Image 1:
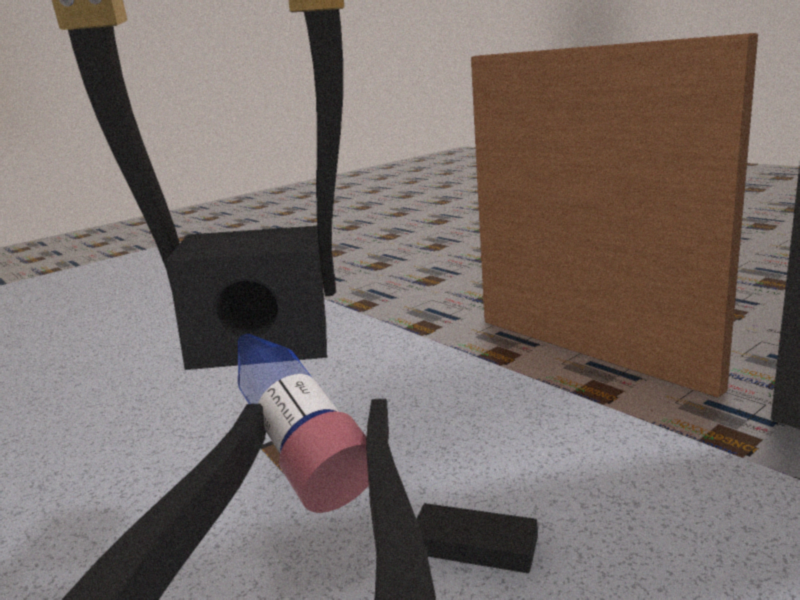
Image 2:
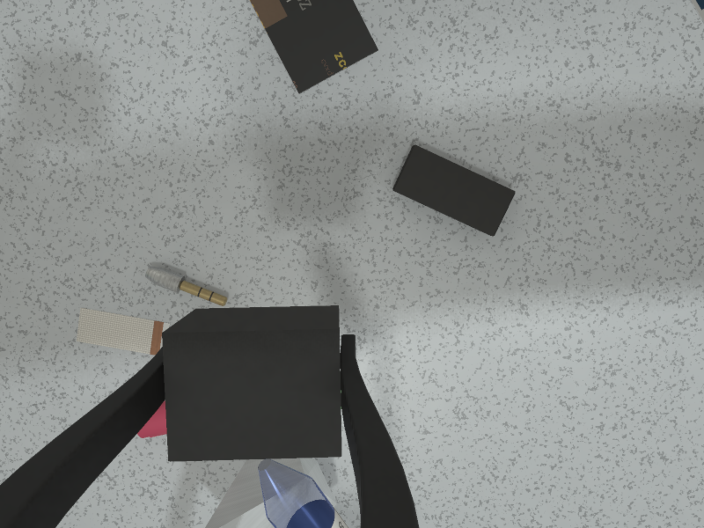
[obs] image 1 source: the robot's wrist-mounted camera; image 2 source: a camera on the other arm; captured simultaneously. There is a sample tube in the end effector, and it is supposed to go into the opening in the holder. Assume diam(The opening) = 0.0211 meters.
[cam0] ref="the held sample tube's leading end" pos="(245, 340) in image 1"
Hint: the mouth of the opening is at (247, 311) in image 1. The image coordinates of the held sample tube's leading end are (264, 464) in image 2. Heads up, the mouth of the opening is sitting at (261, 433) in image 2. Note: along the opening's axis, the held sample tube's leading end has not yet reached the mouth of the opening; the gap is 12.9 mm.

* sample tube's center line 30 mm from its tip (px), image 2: (307, 520)
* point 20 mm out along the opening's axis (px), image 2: (263, 492)
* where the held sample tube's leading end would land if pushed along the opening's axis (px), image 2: (263, 427)
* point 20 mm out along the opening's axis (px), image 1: (240, 331)
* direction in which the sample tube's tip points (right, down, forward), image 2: [-0.45, -0.80, -0.41]
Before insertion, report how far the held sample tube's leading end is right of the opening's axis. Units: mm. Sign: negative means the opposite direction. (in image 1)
2.1
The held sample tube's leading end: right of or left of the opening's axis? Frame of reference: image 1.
right
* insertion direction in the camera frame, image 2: [-0.02, -1.00, -0.10]
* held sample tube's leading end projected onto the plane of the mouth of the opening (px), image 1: (249, 326)
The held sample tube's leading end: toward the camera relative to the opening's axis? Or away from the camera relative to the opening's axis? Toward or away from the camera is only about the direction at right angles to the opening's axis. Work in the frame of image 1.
away
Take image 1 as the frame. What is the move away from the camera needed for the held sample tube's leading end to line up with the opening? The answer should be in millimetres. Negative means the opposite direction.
-5.3
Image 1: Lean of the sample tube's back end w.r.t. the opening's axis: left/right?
right
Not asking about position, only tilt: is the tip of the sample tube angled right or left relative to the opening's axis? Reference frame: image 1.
left
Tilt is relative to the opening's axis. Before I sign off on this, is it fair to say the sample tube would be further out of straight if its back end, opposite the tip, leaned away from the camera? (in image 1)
Yes
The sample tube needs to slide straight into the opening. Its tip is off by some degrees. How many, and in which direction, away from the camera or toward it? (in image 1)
9 degrees, toward the camera.
